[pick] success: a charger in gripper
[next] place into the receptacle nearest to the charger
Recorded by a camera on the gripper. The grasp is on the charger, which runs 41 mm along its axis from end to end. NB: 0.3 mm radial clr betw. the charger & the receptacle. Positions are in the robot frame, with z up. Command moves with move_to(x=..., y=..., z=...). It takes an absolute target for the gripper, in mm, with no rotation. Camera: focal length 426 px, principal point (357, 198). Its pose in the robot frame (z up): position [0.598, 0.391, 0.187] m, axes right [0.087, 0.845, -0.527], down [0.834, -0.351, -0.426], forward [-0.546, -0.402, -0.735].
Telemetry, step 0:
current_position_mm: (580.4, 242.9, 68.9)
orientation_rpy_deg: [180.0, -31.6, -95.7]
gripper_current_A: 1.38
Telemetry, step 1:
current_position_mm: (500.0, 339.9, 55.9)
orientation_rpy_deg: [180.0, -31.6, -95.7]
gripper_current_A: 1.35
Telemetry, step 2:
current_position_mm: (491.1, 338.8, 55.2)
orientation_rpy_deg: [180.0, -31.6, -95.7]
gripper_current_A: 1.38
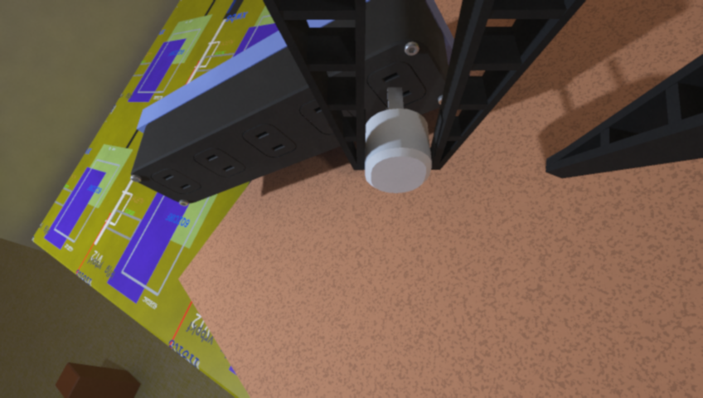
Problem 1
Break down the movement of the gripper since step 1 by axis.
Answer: (-8.9, -1.1, -0.7)
